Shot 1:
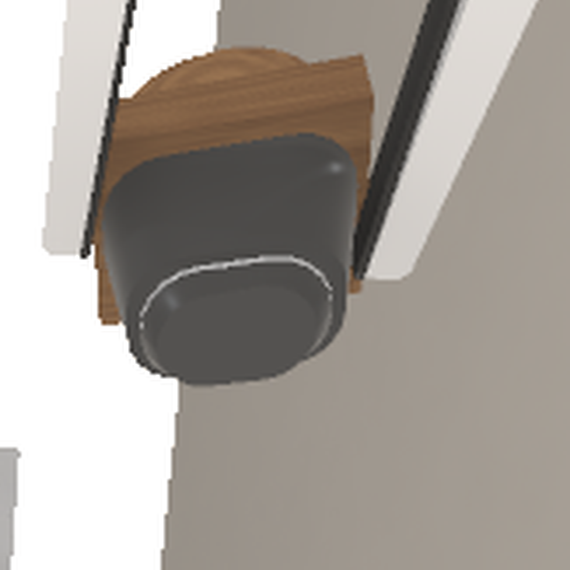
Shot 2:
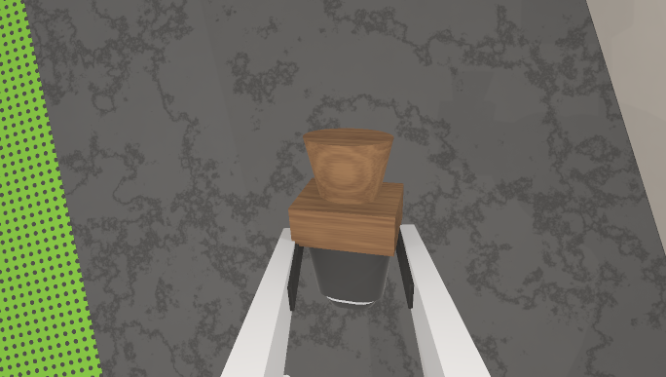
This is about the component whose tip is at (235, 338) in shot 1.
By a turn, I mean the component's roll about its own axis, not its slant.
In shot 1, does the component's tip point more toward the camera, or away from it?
toward
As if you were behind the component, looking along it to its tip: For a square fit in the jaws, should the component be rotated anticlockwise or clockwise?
anticlockwise
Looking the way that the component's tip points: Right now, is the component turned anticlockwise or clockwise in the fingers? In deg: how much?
14° clockwise
